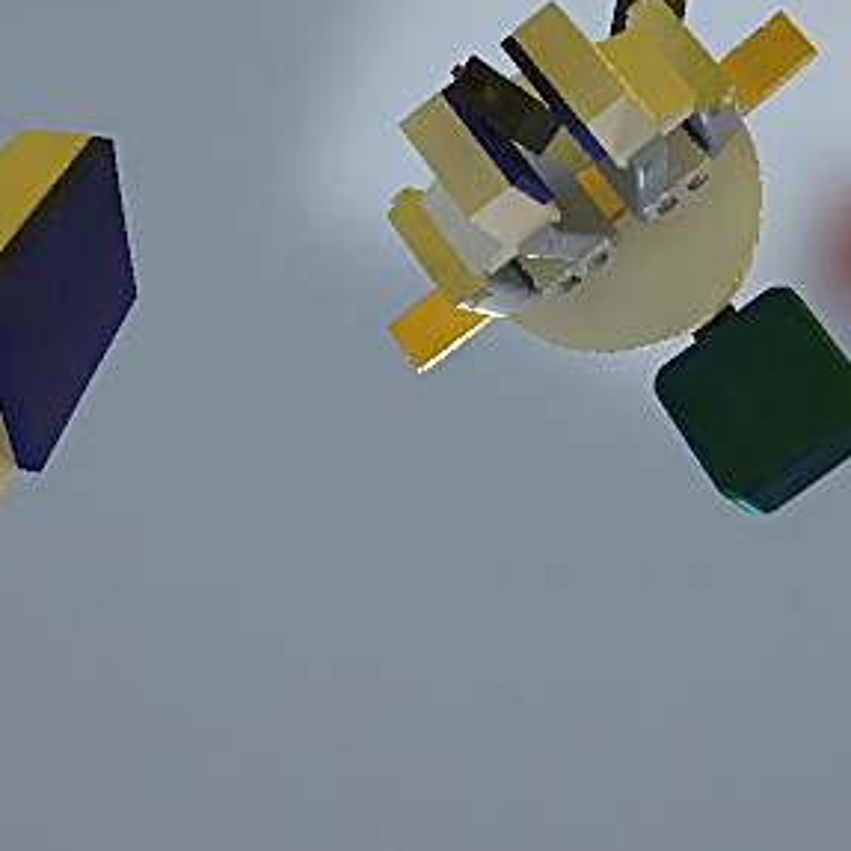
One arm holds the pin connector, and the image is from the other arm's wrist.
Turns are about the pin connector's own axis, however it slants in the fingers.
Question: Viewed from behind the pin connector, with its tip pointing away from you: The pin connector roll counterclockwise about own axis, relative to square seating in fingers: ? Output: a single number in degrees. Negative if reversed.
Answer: -15.6

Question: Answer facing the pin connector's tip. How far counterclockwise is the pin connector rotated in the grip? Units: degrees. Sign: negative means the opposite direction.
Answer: 15.6

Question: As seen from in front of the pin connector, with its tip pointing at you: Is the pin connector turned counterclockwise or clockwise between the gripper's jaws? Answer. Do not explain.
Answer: counterclockwise

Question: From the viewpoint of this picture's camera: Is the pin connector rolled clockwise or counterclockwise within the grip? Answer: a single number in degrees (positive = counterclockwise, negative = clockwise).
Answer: 15.6

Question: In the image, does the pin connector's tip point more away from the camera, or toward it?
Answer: toward
